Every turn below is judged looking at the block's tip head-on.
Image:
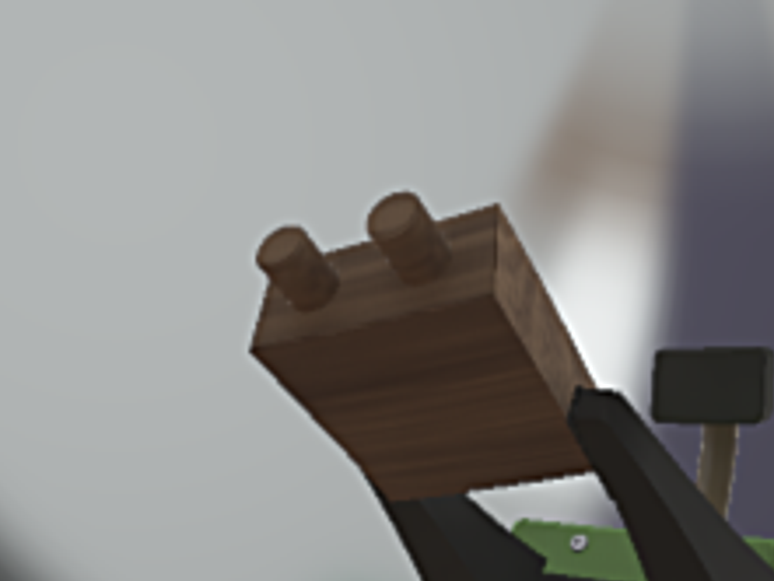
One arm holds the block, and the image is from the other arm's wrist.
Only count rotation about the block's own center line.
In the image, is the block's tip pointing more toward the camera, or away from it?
toward
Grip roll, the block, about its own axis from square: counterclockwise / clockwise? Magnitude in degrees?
14° counterclockwise
